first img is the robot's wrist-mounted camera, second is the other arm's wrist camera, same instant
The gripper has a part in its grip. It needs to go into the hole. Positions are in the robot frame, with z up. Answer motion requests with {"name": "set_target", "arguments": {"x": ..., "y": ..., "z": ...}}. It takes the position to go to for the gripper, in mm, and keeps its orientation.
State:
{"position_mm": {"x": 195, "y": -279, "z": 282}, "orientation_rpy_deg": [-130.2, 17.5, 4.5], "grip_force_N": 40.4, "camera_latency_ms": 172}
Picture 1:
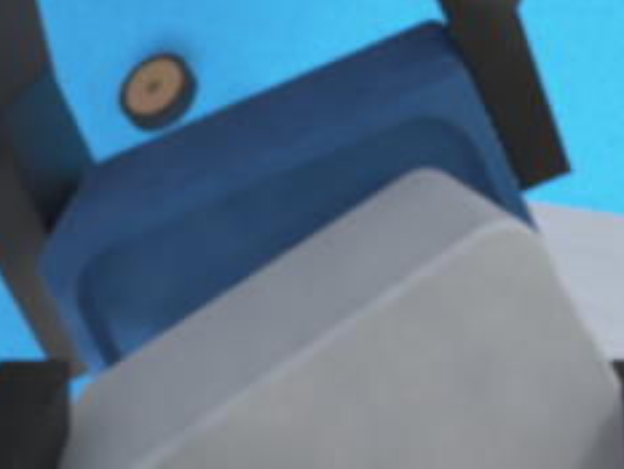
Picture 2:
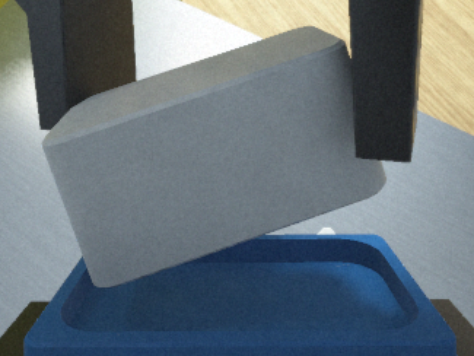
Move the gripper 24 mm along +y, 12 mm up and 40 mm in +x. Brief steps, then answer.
Now at {"x": 195, "y": -279, "z": 282}
Move by {"x": 40, "y": 24, "z": 12}
x: 195 + 40 = 235
y: -279 + 24 = -255
z: 282 + 12 = 294
Answer: {"name": "set_target", "arguments": {"x": 235, "y": -255, "z": 294}}

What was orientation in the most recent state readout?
[-130.2, 17.5, 4.5]
